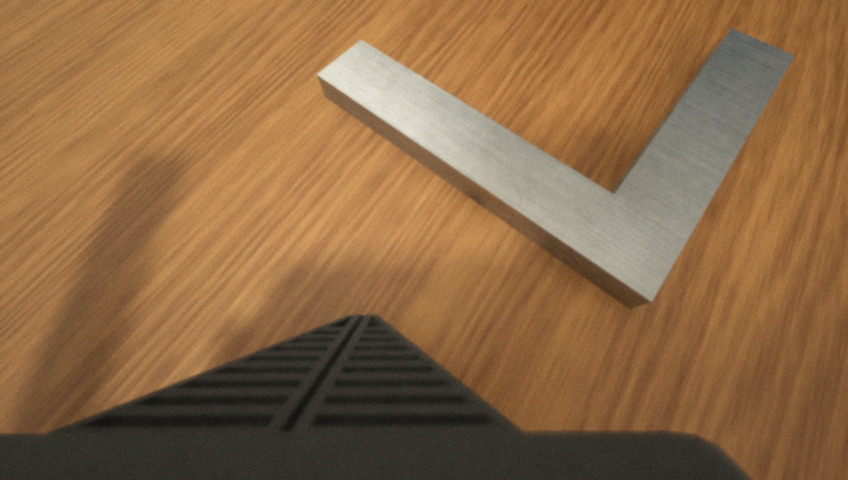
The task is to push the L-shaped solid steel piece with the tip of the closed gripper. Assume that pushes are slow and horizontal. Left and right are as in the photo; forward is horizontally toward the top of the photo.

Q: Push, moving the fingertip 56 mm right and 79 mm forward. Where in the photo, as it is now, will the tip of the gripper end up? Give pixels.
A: (508, 133)

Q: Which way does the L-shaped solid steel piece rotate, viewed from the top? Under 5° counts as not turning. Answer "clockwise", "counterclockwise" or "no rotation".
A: clockwise
